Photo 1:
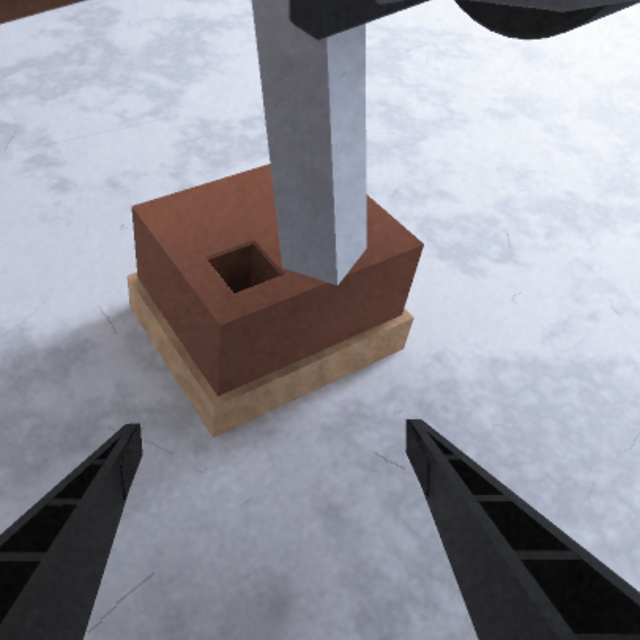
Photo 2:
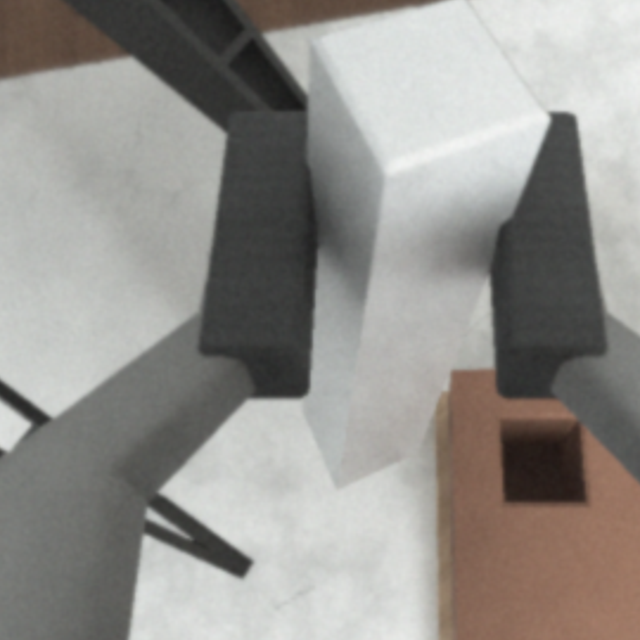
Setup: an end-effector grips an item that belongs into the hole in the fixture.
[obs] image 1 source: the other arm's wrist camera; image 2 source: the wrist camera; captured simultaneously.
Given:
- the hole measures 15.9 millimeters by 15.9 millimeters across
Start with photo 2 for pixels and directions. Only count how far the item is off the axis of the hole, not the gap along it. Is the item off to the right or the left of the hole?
It's off to the left.
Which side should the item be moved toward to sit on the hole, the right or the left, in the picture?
right
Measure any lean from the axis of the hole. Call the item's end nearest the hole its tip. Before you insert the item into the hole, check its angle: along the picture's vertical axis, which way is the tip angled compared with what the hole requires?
Down
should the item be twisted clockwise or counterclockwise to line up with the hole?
clockwise
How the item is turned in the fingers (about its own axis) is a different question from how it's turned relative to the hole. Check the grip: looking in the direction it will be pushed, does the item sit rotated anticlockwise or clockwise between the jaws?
It sits rotated anticlockwise between the jaws.
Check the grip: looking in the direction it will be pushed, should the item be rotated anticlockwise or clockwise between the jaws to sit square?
It should be rotated clockwise between the jaws.
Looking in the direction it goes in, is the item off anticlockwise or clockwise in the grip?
anticlockwise
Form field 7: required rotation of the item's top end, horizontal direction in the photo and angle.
Left, 7°
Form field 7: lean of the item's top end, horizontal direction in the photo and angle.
Right, 7°
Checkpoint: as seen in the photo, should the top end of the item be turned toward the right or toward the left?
left
